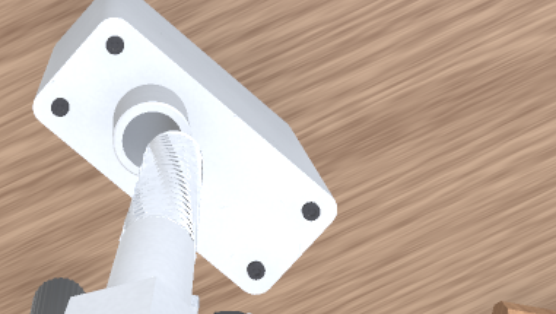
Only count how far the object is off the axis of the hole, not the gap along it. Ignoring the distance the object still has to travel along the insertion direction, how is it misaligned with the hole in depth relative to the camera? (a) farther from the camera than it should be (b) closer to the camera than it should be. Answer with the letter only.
a

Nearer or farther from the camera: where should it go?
nearer

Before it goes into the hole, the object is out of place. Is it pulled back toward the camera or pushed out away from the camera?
Pushed out

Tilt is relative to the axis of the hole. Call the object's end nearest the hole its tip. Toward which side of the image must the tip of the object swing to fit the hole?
Left

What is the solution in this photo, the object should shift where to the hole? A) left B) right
A

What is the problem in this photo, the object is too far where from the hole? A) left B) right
B

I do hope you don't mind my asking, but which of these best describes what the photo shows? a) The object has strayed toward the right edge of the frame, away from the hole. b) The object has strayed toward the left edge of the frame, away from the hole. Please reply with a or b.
a
